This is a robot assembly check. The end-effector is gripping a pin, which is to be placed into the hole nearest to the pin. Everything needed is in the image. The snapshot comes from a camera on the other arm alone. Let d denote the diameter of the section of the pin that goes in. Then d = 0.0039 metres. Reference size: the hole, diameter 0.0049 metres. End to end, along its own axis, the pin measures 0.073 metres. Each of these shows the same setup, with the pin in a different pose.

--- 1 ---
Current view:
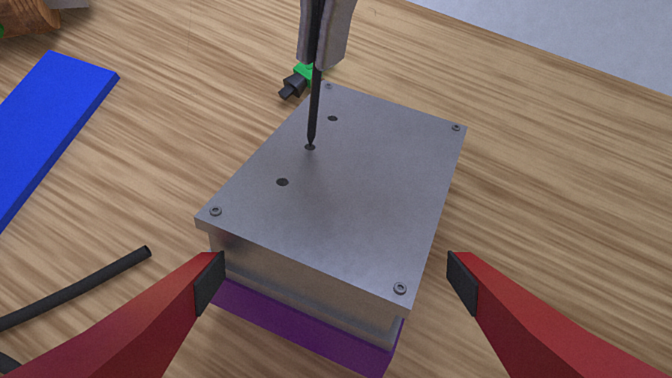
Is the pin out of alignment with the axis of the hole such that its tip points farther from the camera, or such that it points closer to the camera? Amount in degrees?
0 deg
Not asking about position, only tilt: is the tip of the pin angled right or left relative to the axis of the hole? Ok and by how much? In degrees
0 deg
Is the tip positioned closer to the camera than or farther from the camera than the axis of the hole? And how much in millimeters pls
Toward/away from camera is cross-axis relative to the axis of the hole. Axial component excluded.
0 mm
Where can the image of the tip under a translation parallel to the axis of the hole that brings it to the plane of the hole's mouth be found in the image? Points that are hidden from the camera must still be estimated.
(310, 146)

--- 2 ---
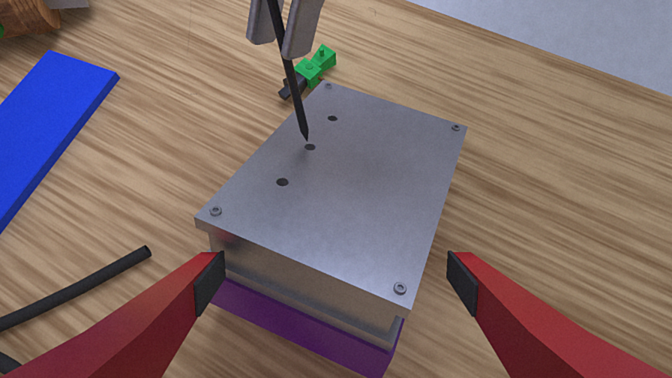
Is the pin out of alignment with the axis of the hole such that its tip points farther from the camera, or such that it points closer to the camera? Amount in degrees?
closer, 4 deg
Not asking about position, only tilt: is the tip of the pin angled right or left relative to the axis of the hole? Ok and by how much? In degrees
right, 16 deg
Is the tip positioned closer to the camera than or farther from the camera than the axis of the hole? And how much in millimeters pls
farther, 2 mm
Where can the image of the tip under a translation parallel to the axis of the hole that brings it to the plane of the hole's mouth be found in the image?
(306, 144)

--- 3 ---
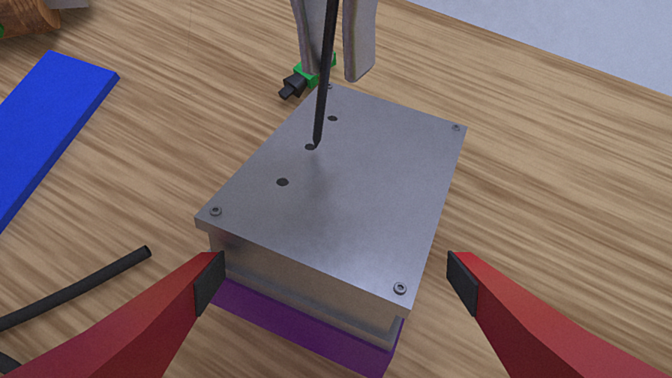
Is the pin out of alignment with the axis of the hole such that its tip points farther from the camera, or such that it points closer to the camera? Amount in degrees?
farther, 7 deg
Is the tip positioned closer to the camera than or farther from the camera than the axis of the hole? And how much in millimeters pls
closer, 3 mm
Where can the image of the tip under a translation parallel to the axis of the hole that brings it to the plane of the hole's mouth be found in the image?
(315, 151)

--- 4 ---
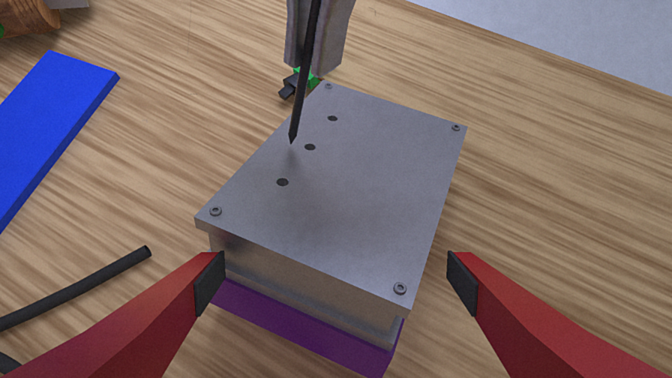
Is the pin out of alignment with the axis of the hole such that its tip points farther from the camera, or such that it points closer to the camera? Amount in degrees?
farther, 6 deg
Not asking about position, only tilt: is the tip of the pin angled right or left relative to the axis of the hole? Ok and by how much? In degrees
left, 6 deg
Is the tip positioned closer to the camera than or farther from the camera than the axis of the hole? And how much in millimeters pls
closer, 1 mm
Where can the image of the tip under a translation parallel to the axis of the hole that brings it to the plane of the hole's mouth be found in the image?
(290, 147)

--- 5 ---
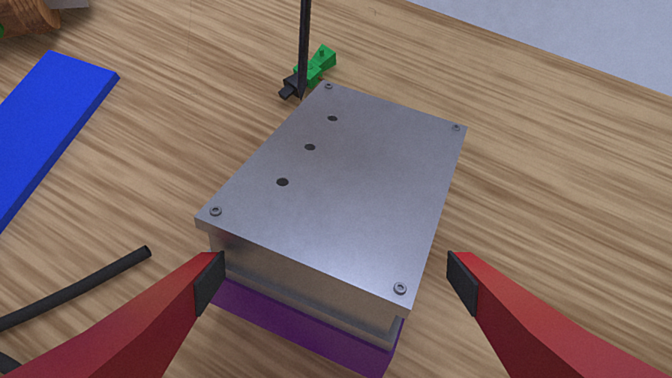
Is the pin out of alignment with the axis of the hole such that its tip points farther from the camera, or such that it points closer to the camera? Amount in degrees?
closer, 10 deg
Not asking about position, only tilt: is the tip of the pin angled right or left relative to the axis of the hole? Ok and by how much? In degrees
right, 1 deg
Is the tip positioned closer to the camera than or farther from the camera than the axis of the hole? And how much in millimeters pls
farther, 1 mm
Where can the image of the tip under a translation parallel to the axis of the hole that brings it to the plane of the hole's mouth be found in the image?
(298, 143)

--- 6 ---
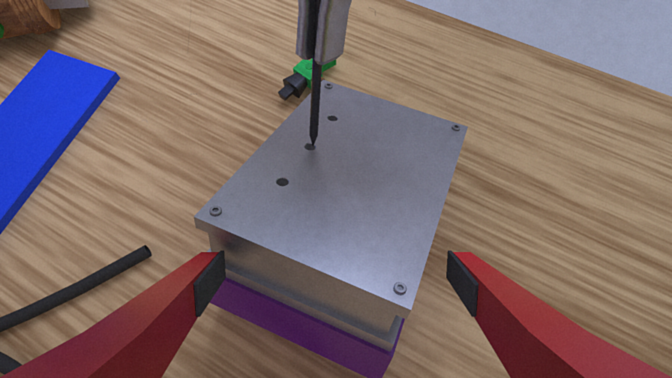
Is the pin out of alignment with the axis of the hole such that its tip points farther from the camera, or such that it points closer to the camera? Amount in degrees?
closer, 5 deg
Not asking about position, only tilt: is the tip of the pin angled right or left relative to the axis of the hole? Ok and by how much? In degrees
right, 2 deg
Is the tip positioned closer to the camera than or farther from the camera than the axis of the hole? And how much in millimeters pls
farther, 1 mm
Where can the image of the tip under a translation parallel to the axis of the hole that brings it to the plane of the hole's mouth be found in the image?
(313, 145)

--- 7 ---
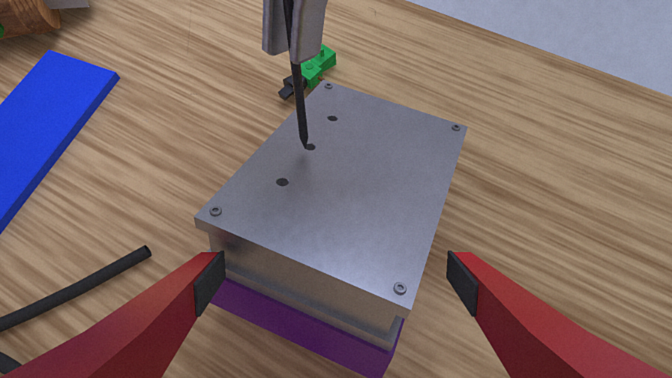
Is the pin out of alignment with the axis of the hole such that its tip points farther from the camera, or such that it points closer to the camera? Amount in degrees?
closer, 7 deg
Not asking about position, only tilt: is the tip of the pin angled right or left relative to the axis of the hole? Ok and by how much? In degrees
right, 10 deg
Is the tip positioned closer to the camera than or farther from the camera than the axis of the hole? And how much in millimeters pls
closer, 4 mm
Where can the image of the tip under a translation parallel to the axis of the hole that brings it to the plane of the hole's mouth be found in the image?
(305, 151)

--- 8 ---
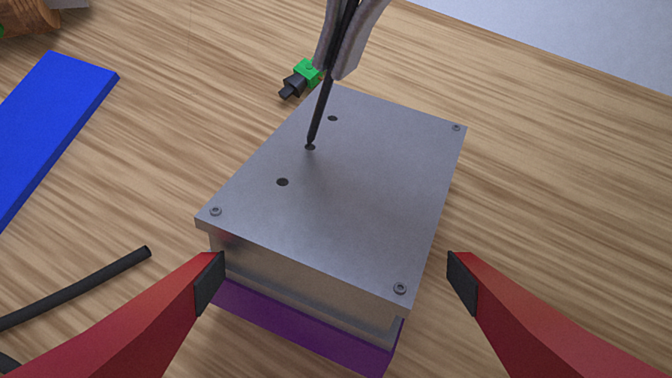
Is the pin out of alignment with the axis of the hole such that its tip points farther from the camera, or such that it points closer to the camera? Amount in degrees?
farther, 4 deg
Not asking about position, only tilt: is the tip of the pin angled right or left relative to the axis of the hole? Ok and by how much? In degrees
left, 9 deg
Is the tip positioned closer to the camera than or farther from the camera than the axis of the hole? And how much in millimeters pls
closer, 1 mm
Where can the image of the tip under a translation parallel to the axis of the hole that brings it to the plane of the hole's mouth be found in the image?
(307, 147)
